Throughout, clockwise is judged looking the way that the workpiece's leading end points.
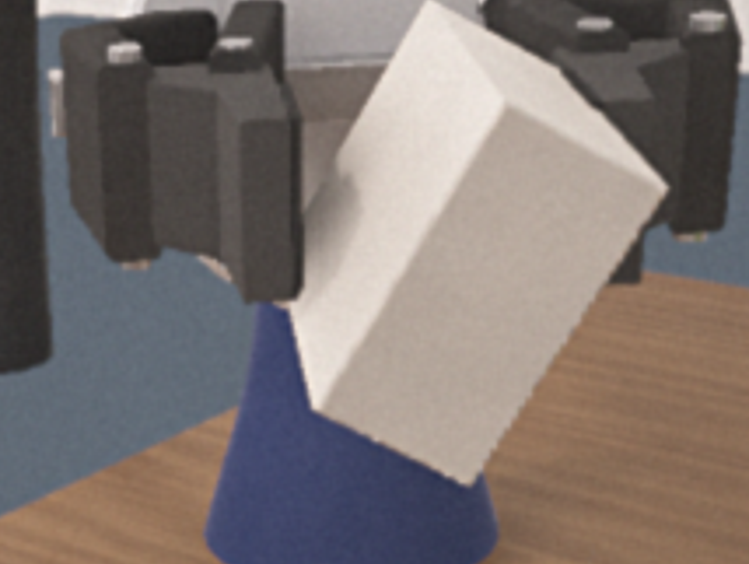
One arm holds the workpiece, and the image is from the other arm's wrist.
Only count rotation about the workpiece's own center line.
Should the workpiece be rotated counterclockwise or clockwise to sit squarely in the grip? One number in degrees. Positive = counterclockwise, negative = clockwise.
-30
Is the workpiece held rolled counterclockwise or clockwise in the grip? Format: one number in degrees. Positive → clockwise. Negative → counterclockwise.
-30
